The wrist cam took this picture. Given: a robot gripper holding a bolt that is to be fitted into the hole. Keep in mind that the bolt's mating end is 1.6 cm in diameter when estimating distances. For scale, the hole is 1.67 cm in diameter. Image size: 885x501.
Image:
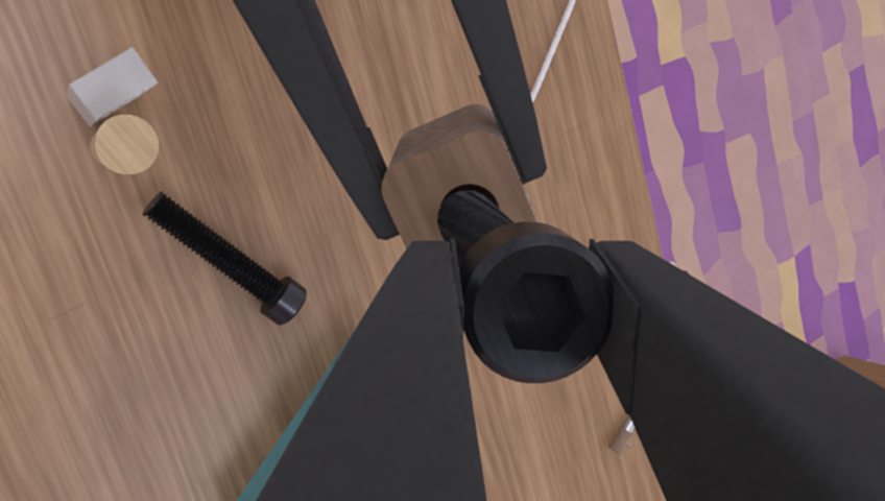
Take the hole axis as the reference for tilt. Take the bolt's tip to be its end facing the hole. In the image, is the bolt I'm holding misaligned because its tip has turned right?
No
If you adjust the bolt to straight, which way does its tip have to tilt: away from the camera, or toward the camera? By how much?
Toward the camera, 6 degrees
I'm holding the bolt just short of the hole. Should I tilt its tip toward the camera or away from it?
Toward the camera.
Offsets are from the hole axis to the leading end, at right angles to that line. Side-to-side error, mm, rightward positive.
-1.1 mm
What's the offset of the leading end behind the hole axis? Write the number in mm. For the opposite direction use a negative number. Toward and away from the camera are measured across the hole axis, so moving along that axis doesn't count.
0.7
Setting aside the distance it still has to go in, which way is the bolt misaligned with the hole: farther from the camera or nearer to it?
Farther
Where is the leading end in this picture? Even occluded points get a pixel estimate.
(465, 218)
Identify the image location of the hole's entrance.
(469, 213)
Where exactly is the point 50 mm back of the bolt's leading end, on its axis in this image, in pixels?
(496, 257)
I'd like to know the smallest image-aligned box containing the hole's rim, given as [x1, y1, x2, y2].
[439, 183, 499, 242]
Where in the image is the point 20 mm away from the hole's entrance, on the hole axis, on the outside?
(470, 234)
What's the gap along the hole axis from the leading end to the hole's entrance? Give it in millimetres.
2.4 mm
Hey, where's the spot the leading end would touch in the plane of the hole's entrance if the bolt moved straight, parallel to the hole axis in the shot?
(465, 216)
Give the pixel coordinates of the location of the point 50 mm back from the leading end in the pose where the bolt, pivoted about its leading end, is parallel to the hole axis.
(467, 282)
